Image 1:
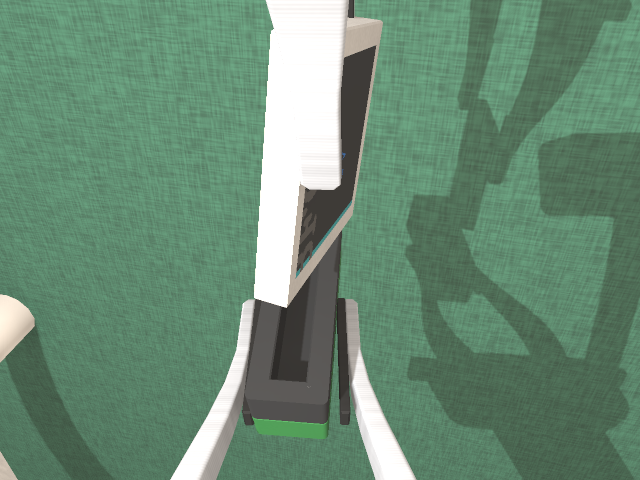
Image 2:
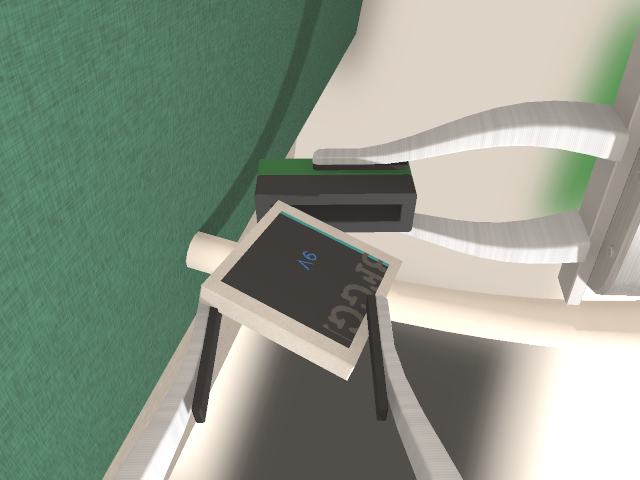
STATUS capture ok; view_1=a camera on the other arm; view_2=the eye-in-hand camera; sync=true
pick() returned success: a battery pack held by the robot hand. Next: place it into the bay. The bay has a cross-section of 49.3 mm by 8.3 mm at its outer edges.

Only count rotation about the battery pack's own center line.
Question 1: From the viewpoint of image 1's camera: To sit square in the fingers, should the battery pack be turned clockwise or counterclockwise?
counterclockwise
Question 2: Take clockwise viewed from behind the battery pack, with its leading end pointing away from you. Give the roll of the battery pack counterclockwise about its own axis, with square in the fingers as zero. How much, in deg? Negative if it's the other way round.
-16
